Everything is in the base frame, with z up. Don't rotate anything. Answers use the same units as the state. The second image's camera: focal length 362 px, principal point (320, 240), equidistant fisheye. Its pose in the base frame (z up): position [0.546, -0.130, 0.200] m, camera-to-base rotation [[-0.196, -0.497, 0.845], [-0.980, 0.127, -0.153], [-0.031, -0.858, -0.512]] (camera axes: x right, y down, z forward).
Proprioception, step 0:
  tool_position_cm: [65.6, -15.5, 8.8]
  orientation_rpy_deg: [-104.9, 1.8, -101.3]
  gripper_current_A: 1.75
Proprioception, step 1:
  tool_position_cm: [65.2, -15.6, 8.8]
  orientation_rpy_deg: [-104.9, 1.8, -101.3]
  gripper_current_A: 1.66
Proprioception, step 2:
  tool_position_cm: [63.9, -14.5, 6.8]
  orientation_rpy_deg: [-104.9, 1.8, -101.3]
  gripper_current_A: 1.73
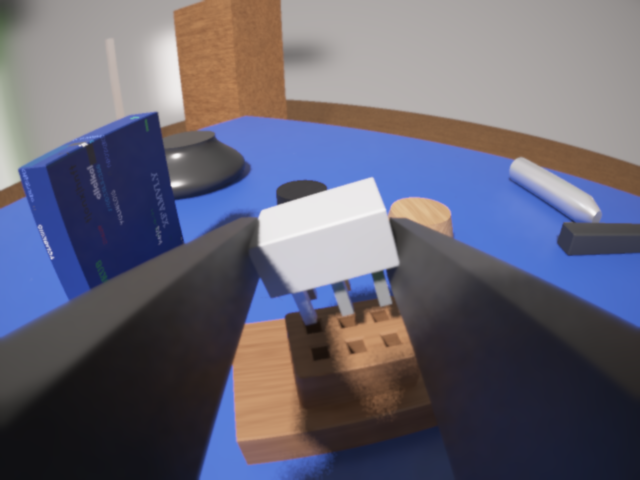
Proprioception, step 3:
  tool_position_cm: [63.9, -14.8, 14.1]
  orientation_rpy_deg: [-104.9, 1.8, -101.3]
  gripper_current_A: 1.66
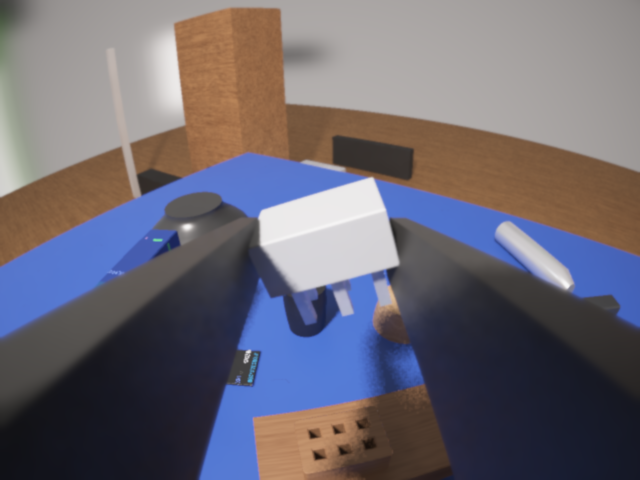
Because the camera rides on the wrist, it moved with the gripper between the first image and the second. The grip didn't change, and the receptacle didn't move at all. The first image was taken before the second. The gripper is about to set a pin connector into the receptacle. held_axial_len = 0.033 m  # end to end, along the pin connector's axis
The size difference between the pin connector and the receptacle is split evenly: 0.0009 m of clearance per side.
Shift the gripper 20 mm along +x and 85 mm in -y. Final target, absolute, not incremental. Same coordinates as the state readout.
[65.9, -23.3, 14.1]

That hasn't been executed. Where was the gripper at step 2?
[63.9, -14.5, 6.8]

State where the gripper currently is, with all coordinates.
[63.9, -14.8, 14.1]
